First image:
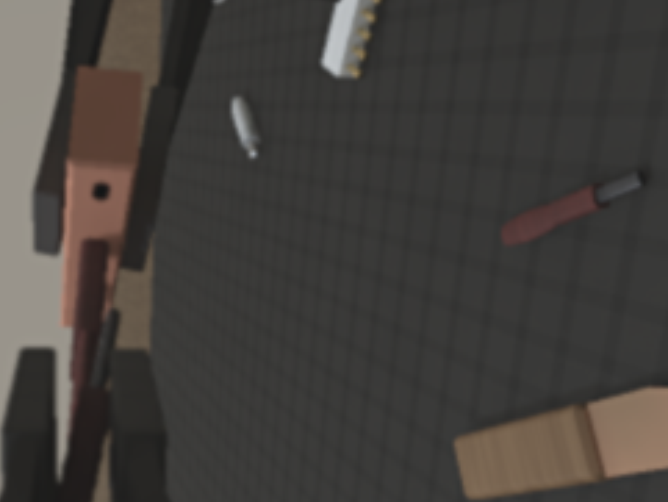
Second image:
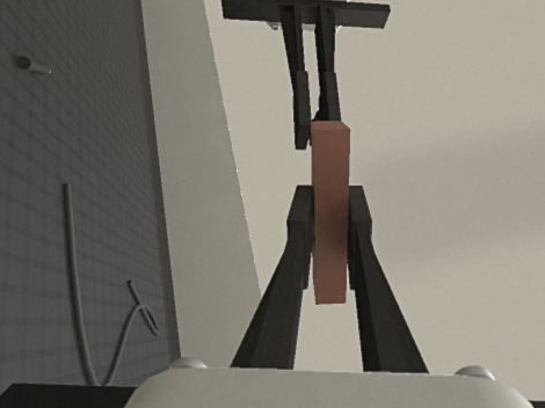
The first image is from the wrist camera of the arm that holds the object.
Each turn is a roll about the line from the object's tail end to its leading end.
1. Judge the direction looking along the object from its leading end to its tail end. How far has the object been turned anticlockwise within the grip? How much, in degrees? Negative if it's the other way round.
+1
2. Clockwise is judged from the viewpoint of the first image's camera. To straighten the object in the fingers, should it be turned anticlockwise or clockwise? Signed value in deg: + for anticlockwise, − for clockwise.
+1
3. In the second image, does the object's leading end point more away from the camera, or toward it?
toward
